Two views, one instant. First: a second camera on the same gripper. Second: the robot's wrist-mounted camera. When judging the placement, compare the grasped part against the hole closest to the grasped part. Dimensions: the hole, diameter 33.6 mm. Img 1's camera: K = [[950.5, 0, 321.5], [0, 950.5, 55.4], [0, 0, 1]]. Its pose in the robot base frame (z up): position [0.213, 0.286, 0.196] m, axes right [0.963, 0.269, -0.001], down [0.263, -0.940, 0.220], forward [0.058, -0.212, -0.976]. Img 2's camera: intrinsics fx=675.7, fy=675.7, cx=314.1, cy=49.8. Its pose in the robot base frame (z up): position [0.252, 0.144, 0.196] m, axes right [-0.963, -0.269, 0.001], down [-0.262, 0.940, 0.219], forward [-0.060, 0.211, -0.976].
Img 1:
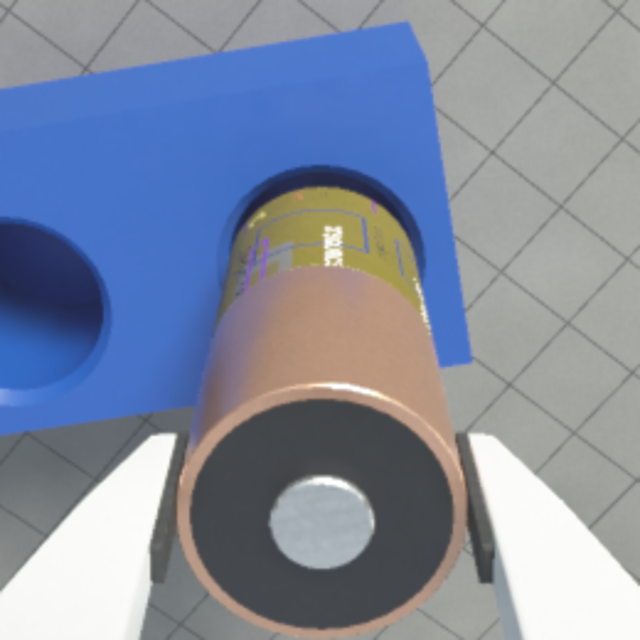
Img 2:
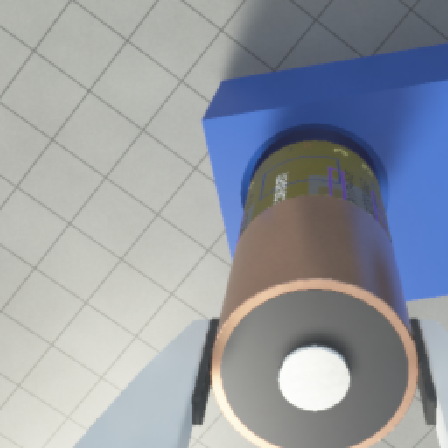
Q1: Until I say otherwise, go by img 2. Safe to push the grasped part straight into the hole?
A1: Yes. It's lined up and straight, so slide it straight in.
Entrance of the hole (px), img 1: (320, 264)
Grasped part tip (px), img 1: (321, 275)
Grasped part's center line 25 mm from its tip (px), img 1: (321, 350)
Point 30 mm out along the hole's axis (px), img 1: (320, 351)
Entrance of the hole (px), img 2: (315, 194)
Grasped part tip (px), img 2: (314, 203)
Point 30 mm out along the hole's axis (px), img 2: (315, 255)
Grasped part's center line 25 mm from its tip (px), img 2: (314, 255)
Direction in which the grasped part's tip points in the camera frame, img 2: [0.00, -0.22, 0.98]
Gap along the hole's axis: 5 mm
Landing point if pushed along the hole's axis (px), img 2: (314, 194)
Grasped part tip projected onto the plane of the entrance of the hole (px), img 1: (321, 263)

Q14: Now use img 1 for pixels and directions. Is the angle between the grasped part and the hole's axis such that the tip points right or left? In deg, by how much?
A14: 0°
